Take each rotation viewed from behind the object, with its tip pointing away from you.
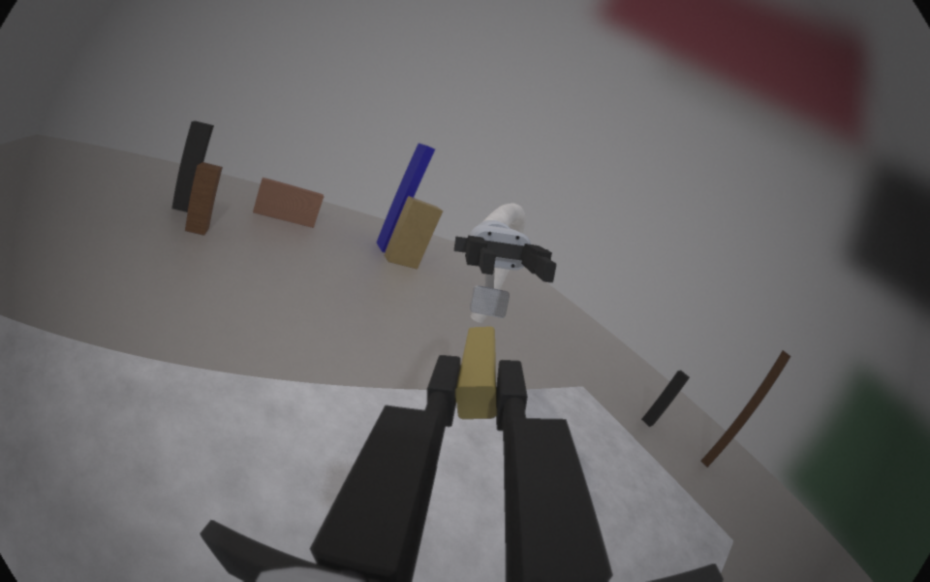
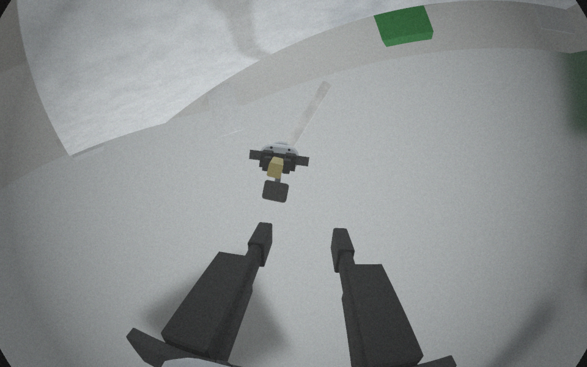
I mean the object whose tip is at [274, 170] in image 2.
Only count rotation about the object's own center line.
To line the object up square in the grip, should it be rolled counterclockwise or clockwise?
Clockwise
